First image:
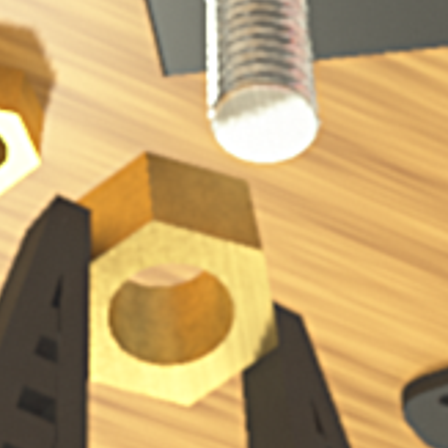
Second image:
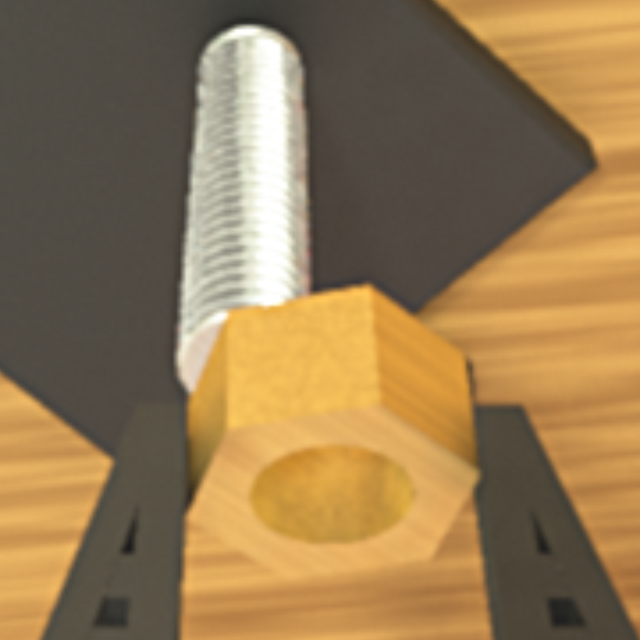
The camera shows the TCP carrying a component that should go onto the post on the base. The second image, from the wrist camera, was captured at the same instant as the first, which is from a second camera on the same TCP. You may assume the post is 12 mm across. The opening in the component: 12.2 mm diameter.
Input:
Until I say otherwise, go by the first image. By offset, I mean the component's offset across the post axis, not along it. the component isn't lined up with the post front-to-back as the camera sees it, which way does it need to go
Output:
forward, toward the camera

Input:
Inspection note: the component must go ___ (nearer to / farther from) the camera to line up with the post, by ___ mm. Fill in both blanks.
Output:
Nearer to, 4 mm

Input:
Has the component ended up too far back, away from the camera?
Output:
Yes

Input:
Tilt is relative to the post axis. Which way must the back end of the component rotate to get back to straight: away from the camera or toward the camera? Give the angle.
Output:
Away from the camera, 10°

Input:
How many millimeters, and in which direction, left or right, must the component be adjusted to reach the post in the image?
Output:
11 mm, right

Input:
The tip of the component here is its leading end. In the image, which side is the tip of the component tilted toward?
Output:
Left

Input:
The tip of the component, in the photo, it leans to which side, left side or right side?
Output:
left

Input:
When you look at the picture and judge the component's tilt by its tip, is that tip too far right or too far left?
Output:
The tip is too far left.
